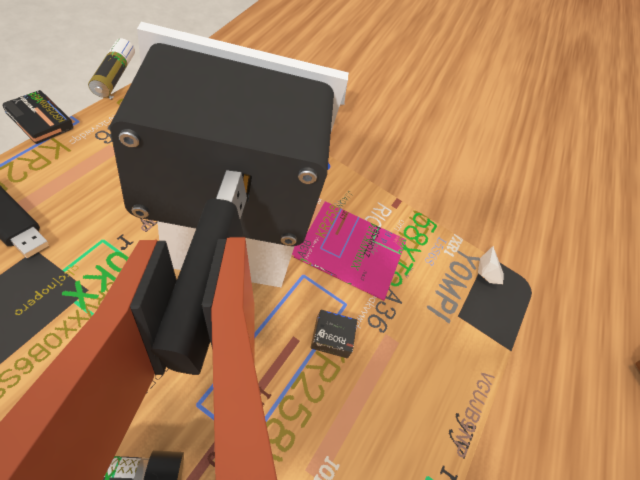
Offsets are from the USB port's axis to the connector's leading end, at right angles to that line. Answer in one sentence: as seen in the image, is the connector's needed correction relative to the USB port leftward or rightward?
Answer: Its needed correction is rightward.
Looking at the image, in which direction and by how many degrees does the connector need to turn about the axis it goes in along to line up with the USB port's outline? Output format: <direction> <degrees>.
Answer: clockwise 12.2
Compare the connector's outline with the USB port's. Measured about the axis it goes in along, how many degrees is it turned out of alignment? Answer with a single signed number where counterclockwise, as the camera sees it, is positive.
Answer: +12.2 degrees
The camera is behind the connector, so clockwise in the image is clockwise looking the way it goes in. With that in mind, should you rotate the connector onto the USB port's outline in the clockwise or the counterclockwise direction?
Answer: Rotate it in the clockwise direction.
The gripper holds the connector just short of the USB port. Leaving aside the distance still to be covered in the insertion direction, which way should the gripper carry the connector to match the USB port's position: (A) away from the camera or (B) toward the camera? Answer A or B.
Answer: A
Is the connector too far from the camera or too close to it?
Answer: Too close to the camera, by 3.0 mm.
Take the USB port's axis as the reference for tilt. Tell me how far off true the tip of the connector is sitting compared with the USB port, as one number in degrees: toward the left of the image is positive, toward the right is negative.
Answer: -4.1°
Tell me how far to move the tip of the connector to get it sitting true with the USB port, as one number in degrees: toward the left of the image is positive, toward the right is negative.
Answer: 4.1°
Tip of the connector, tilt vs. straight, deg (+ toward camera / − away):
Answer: 5.1°
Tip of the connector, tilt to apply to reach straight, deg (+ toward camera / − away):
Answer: -5.1°
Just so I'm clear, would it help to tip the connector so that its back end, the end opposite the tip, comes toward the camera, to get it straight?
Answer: Yes
